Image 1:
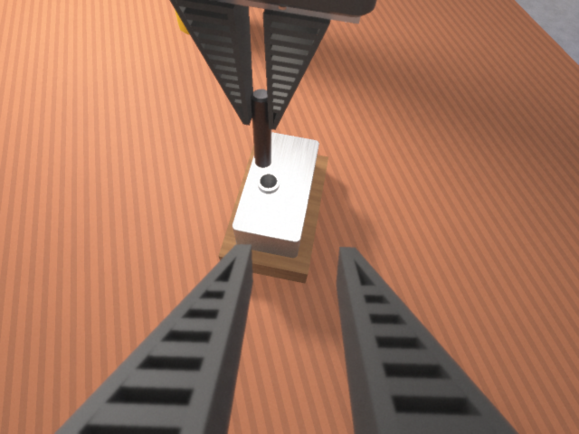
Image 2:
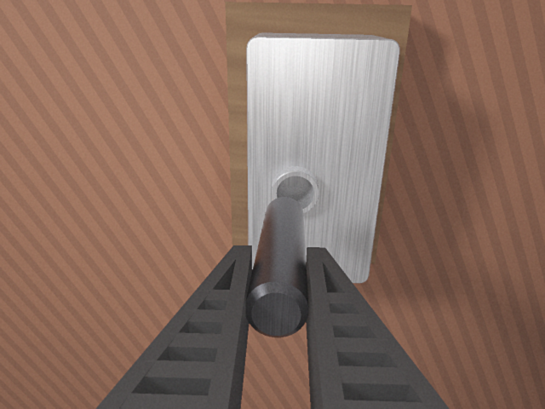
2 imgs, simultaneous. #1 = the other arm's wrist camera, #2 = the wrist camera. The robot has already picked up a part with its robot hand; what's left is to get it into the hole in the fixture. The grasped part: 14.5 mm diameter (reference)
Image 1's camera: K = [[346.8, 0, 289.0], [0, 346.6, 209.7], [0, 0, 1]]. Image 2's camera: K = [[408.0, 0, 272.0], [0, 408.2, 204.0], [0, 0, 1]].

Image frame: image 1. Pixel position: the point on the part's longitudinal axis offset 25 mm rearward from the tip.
x=262, y=141
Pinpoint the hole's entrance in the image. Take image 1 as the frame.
x=268, y=181
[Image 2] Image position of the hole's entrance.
x=295, y=193
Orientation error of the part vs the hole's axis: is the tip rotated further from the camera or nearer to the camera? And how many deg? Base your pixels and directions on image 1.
7° nearer
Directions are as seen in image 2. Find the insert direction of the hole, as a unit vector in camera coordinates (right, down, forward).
[0.03, -0.42, 0.91]
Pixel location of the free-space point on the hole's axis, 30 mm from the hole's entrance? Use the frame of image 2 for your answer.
x=297, y=225
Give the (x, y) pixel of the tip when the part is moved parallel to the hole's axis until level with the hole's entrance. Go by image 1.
x=263, y=178
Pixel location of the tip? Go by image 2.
x=284, y=213
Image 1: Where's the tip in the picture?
x=263, y=163
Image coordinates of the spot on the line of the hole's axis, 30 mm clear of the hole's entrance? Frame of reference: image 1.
x=268, y=161
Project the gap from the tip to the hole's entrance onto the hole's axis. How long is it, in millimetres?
23.3 mm
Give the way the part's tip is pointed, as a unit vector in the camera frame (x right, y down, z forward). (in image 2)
[0.06, -0.30, 0.95]
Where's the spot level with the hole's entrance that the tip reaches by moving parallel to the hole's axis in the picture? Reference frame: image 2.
x=284, y=189
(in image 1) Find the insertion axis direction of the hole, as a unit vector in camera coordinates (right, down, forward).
[-0.05, 0.48, 0.88]
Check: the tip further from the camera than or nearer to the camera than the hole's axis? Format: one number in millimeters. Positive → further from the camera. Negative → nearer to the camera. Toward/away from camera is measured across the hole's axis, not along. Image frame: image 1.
2.7
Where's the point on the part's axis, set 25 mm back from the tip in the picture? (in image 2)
x=282, y=238
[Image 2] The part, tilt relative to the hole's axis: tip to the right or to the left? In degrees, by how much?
1° right
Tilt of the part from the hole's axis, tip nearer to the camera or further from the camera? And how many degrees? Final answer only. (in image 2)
7° further
